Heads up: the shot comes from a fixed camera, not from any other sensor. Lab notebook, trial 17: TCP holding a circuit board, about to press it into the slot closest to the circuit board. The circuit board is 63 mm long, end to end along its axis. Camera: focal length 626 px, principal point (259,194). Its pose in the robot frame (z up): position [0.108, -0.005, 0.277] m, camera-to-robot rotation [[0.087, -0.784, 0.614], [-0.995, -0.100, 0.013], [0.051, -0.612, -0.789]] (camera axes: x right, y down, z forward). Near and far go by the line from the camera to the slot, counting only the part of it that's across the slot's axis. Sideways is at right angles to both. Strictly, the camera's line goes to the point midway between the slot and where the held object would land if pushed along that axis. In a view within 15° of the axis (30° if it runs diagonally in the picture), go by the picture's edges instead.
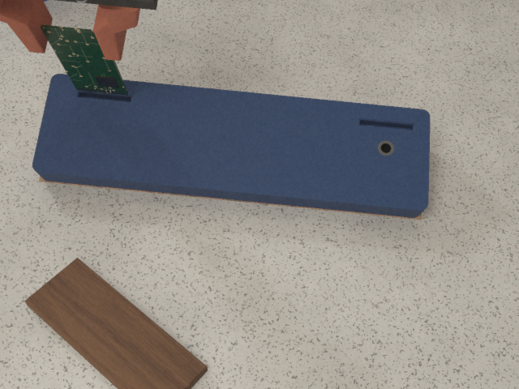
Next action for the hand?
It's lined up and straight, so slide it straight in.
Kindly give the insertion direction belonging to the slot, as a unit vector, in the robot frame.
[0.36, 0.00, -0.93]
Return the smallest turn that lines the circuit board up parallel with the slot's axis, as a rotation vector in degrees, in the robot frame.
[0, 0, 0]
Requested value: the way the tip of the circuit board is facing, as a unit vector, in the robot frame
[0.36, 0.00, -0.93]
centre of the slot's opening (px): (104,96)
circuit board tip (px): (102,91)
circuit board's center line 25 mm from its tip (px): (91,69)
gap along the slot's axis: 6.5 mm
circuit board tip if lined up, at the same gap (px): (102,91)
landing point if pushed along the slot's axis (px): (105,96)
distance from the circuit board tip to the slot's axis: 0.2 mm
